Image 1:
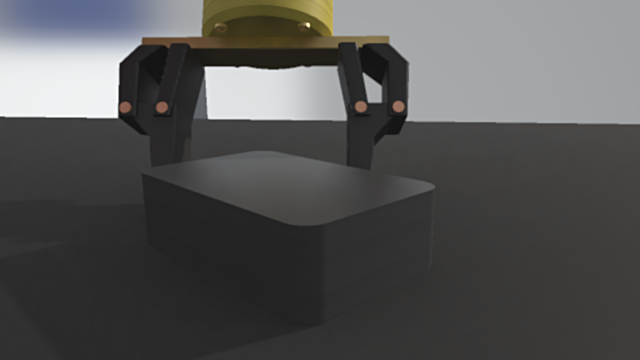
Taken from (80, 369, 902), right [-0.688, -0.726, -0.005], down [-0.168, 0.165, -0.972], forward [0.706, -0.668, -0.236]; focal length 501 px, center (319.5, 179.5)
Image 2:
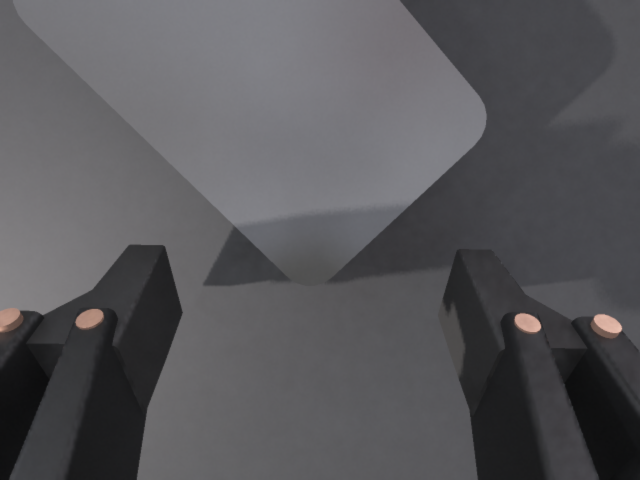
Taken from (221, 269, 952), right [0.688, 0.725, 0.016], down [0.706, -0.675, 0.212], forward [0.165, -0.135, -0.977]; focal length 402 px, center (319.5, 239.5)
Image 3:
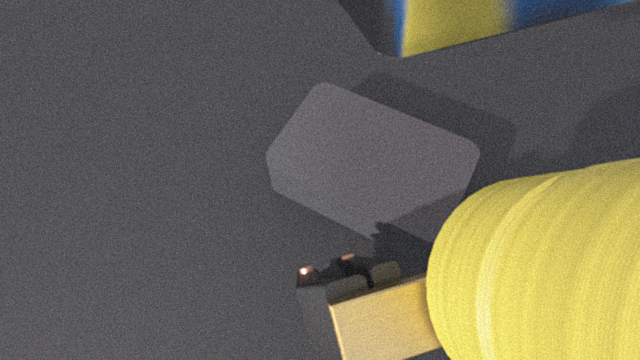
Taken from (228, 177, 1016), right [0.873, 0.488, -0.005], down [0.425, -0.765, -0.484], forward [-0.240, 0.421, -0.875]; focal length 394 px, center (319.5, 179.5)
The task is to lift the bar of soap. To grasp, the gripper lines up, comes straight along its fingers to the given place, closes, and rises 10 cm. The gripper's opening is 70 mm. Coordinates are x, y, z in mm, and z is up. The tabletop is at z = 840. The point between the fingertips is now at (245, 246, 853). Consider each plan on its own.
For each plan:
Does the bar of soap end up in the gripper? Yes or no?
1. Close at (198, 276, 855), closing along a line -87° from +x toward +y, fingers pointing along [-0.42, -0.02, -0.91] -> Yes
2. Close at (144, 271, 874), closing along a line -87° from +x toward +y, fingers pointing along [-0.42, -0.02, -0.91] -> No
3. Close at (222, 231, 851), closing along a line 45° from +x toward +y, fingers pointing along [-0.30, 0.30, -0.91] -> No
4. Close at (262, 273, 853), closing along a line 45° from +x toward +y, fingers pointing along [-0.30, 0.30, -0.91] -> No
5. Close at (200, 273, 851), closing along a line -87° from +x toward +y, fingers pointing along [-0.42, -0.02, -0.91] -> Yes
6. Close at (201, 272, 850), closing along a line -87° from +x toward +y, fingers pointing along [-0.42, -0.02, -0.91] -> Yes
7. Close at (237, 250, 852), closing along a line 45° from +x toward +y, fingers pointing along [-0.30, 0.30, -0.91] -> No
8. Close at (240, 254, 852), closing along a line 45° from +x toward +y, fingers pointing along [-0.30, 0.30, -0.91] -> No
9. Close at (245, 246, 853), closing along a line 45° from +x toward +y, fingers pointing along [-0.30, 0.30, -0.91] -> No
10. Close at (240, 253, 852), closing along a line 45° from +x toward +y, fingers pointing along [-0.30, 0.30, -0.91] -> No
